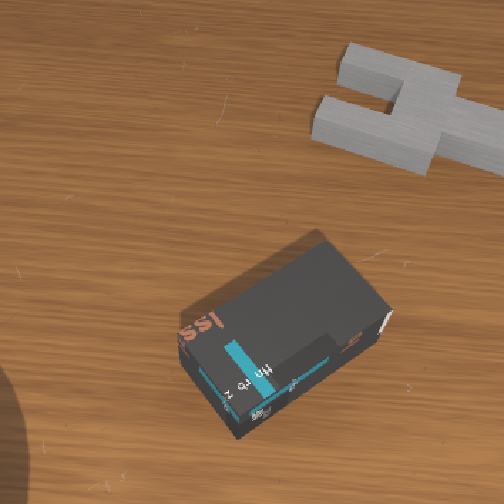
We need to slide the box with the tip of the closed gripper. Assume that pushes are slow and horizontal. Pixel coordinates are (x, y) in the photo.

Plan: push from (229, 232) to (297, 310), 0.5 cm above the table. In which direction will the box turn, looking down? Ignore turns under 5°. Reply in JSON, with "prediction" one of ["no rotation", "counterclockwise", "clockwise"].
{"prediction": "clockwise"}
